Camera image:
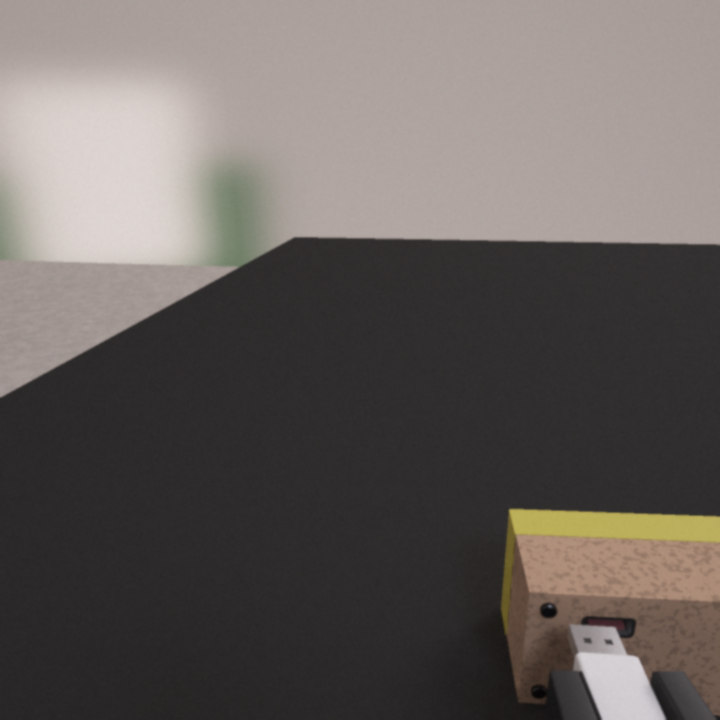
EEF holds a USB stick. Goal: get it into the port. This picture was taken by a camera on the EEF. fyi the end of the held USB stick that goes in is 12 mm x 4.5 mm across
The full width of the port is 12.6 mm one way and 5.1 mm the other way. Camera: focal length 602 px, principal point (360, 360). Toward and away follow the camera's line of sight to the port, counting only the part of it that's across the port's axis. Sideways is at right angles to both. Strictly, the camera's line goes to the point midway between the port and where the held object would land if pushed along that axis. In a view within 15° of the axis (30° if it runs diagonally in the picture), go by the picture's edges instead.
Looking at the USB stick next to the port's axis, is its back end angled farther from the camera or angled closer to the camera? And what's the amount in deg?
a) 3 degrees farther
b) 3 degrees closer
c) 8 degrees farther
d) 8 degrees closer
b
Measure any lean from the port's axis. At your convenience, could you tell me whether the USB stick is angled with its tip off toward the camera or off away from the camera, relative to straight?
Away
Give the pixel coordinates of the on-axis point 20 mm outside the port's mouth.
(631, 689)
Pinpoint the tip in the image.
(591, 632)
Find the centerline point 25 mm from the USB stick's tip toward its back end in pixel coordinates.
(621, 713)
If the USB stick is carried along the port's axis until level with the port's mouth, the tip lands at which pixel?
(583, 610)
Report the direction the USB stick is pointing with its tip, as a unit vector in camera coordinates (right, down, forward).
[0.09, -0.31, 0.95]
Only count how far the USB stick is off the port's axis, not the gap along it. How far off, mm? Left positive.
5 mm
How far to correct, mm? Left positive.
-5 mm
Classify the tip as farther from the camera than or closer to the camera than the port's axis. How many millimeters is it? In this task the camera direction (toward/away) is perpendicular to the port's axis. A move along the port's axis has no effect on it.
closer, 8 mm
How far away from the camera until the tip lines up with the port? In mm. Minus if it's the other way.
+8
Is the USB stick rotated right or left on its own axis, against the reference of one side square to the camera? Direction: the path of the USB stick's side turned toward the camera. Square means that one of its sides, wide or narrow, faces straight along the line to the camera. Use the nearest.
right
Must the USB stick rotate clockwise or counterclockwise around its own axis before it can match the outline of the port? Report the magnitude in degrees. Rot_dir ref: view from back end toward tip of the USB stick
counterclockwise, 1 degree
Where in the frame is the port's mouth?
(607, 627)
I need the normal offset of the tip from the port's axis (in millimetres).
9 mm
